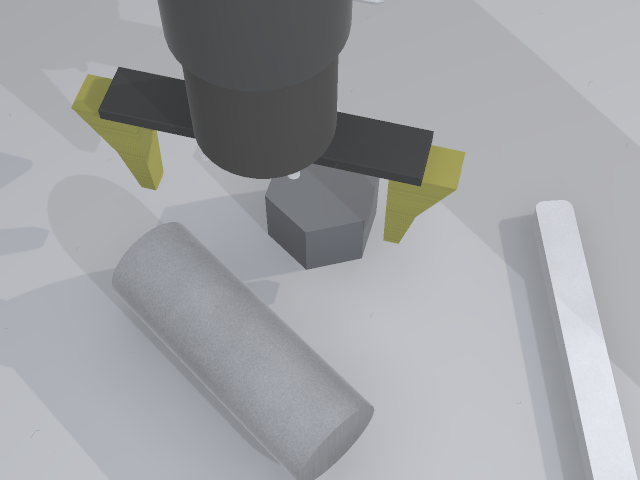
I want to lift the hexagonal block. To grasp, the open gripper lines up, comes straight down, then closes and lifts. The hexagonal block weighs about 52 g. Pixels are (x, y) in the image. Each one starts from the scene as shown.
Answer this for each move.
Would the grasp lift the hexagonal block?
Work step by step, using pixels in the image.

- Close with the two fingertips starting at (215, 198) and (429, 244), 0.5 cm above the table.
Way in: clear.
The fingers overlap it by 2.8 cm from their tips.
Width at the pads: 4.5 cm
Once gripped, the pads press on it head-on.
Weight: about 52 g
Center of mass: (322, 204), 0.2 cm horizontally from the middle of where it's gripped
The pads can hold that.
Answer: Yes.

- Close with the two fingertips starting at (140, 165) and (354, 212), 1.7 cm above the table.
Way in: a finger hits the hexagonal block at (353, 200).
Answer: No.

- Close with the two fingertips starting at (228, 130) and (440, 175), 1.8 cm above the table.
Way in: clear.
The fingers overlap it by 1.4 cm from their tips.
They meet a corner or a slope.
That's too steep for friction to hold.
Answer: No.

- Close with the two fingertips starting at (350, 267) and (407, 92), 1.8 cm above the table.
Way in: clear.
The fingers overlap it by 1.5 cm from their tips.
They meet a corner or a slope.
That's too steep for friction to hold.
Answer: No.

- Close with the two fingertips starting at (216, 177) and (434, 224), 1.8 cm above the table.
Way in: clear.
The fingers overlap it by 1.5 cm from their tips.
Width at the pads: 4.4 cm
Once gripped, the pads press on it head-on.
Weight: about 52 g
Center of mass: (322, 204), 0.1 cm horizontally from the middle of where it's gripped
The pads can hold that.
Answer: Yes.

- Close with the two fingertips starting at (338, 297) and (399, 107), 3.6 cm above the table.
Way in: clear.
Between the pads: nothing. They close 0.3 cm short of it.
Answer: No.

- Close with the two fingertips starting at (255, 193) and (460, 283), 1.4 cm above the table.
Way in: clear.
The fingers overlap it by 1.9 cm from their tips.
Width at the pads: 4.6 cm
Once gripped, the pads press on it about 5° from head-on.
Weight: about 52 g
Center of mass: (322, 204), 0.8 cm horizontally from the middle of where it's gripped
The pads can hold that.
Answer: Yes.

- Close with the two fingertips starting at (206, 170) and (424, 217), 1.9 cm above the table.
Way in: clear.
The fingers overlap it by 1.4 cm from their tips.
Width at the pads: 4.4 cm
Once gripped, the pads press on it head-on.
Weight: about 52 g
Center of mass: (322, 204), 0.3 cm horizontally from the middle of where it's gripped
The pads can hold that.
Answer: Yes.
